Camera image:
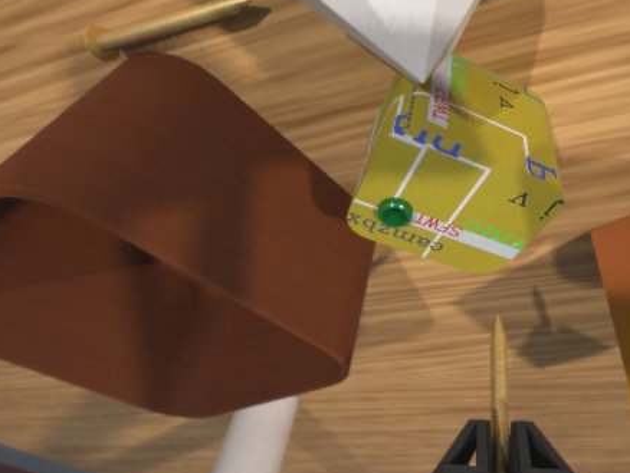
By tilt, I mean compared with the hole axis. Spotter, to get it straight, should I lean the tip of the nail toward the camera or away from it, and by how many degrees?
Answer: Away from the camera, 11°

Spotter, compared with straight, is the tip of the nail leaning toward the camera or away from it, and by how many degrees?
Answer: Toward the camera, 11°

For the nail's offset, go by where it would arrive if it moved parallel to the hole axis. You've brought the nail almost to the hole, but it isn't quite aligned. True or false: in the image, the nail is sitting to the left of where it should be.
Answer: False

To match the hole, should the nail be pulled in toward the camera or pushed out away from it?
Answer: Pulled in
